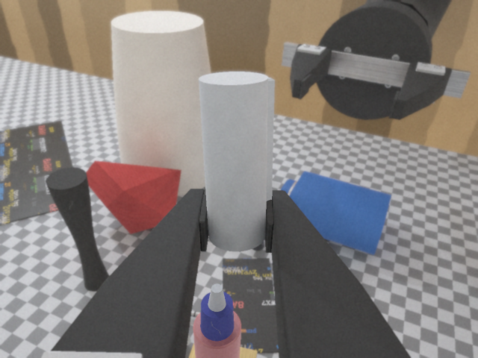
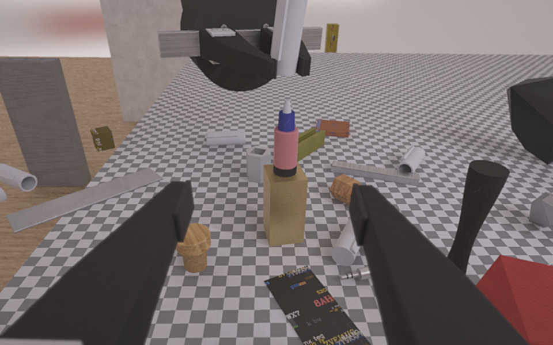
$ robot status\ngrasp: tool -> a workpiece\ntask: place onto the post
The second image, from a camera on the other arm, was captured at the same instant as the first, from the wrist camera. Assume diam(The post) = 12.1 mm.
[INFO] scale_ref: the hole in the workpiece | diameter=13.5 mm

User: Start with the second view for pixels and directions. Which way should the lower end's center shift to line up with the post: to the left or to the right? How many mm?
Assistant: Right, 4.0 mm
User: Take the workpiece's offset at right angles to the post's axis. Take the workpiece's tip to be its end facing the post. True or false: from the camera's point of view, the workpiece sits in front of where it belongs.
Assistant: True
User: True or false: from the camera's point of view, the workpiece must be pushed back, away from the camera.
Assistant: True
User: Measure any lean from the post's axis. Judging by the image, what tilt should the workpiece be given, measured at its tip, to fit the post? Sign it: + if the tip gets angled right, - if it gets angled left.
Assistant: 6.7°
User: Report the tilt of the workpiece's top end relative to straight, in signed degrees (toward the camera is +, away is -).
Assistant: +7.7°
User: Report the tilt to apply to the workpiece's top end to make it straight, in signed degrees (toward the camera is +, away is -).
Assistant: -7.7°
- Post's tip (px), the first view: (216,288)
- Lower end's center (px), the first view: (237,235)
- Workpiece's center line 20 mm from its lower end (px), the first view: (235,175)
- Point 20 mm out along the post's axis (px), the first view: (216,244)
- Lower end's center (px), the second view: (282,70)
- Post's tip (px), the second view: (287,100)
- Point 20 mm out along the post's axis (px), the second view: (288,70)
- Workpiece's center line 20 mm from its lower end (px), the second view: (286,39)
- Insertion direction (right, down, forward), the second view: [-0.01, 0.87, 0.49]
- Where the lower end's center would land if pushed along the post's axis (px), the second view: (281,102)
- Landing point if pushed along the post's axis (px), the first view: (235,280)
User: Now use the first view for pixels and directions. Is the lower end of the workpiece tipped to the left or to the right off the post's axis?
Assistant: Right
